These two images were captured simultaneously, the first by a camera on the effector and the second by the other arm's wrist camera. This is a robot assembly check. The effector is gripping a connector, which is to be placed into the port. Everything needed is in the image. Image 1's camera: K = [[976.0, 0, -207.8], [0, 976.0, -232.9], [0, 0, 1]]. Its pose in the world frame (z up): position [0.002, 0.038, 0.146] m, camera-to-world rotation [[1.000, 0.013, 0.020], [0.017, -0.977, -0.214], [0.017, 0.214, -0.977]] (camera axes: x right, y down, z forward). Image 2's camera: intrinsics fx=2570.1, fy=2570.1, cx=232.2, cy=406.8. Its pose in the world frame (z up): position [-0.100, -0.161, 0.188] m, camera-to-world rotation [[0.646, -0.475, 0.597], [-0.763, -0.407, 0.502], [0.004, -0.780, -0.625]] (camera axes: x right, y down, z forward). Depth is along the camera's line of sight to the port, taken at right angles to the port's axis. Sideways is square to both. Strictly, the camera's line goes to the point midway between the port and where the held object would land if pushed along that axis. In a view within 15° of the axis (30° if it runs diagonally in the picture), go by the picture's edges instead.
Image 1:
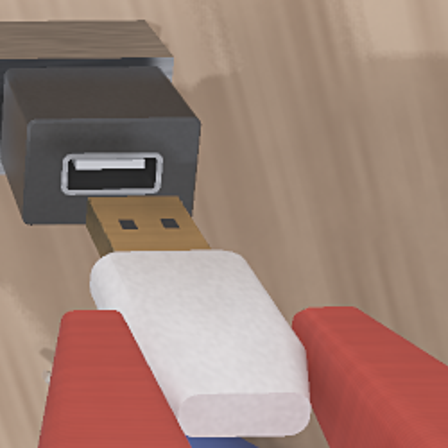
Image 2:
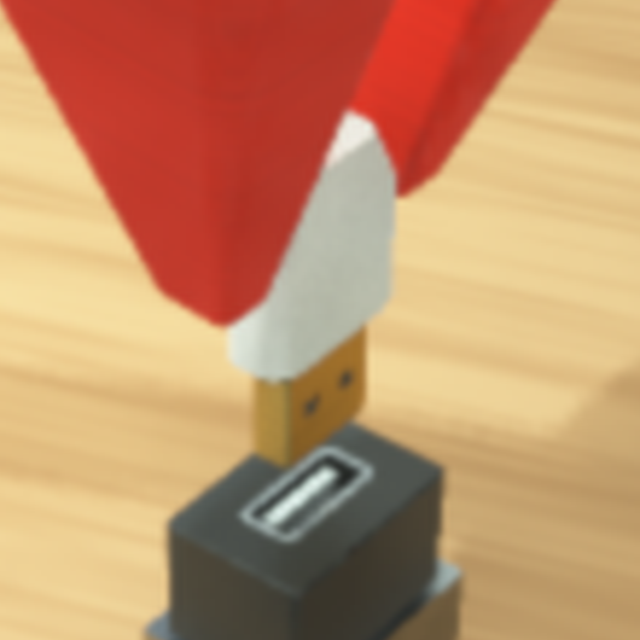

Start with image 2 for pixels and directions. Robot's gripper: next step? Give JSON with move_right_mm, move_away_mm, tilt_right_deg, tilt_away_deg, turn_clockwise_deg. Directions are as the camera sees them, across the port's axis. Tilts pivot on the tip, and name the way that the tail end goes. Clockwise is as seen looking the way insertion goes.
{"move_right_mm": 0.0, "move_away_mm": 0.0, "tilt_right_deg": 0, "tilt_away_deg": 0, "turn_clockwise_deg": 0}
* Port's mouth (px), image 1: (111, 173)
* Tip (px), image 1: (131, 210)
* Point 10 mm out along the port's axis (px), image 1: (137, 221)
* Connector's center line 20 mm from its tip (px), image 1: (195, 326)
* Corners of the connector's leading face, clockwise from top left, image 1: (86, 196), (177, 194), (175, 225), (84, 226)
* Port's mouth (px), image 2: (307, 493)
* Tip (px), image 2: (309, 430)
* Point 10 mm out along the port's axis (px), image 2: (310, 412)
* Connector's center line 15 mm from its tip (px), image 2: (311, 302)
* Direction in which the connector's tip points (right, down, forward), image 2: [0.00, 0.79, 0.62]
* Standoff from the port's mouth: 8 mm
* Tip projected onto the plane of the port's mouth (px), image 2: (307, 493)
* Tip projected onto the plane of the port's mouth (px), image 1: (111, 173)
